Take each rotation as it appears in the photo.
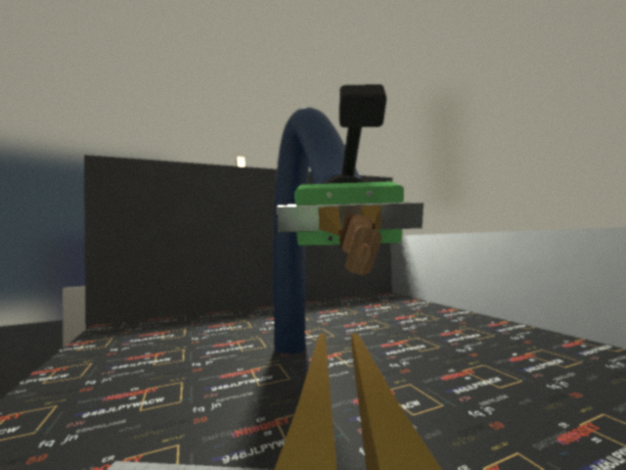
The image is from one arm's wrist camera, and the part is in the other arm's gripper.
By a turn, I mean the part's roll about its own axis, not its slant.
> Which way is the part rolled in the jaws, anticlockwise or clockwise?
clockwise
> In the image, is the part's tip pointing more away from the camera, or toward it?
toward
